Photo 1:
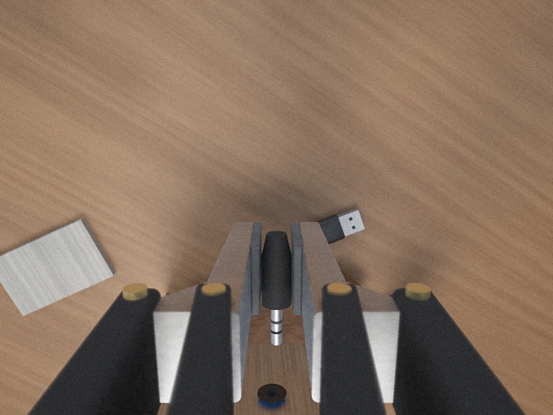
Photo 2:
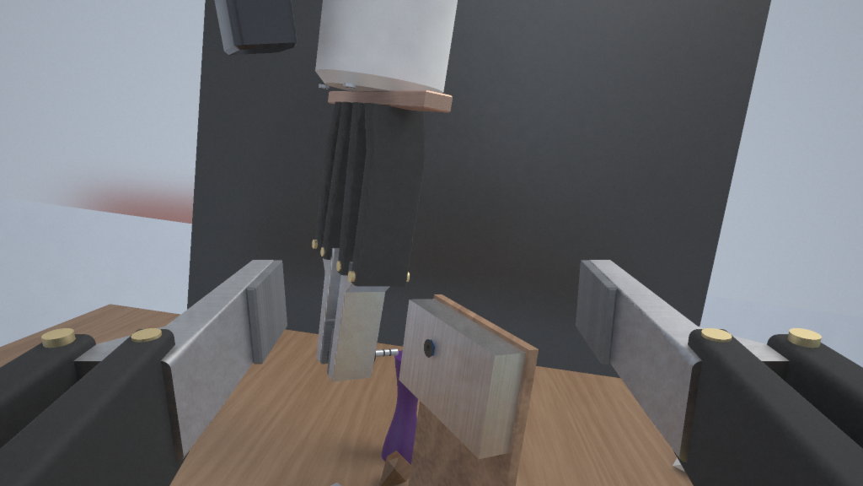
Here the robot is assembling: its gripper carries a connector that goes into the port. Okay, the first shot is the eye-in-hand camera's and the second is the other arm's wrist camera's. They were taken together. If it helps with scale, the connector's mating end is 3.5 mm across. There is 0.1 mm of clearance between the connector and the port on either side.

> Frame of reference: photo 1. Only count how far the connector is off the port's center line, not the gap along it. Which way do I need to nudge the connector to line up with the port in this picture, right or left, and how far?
Left, 1.5 mm
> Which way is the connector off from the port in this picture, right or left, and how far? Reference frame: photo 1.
Right, 1.5 mm
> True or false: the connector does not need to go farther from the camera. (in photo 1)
True
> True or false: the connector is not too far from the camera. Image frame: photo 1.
False
